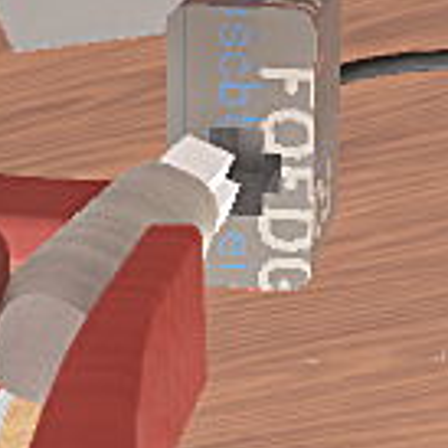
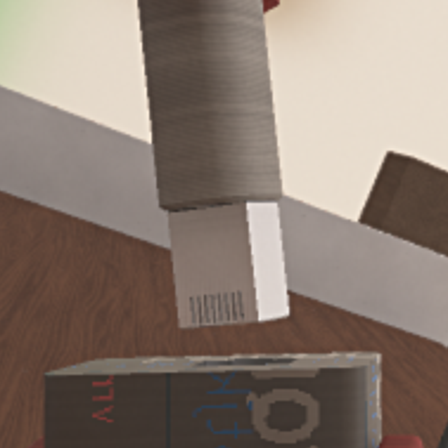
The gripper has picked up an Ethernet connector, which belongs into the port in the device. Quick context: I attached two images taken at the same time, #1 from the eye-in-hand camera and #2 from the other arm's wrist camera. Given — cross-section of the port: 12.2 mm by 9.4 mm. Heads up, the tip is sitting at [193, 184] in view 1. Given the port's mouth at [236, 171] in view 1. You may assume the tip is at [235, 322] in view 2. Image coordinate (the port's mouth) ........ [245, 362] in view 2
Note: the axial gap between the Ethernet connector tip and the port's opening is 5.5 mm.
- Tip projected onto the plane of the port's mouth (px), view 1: [204, 168]
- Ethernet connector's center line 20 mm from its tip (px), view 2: [218, 166]

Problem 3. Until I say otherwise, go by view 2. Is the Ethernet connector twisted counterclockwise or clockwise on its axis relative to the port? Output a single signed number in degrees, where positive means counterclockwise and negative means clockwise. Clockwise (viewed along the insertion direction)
-21.5
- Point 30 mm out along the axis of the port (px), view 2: [244, 134]

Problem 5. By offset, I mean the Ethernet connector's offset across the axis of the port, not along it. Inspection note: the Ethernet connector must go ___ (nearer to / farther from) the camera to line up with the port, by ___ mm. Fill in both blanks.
Farther from, 4.1 mm

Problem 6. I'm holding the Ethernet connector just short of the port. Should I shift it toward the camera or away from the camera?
I should shift it away from the camera.
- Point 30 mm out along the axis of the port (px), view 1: [177, 271]
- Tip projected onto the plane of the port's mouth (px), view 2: [235, 366]
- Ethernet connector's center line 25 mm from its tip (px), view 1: [134, 248]

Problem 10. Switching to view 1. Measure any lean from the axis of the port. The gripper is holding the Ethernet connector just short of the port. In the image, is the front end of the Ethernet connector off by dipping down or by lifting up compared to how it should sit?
down
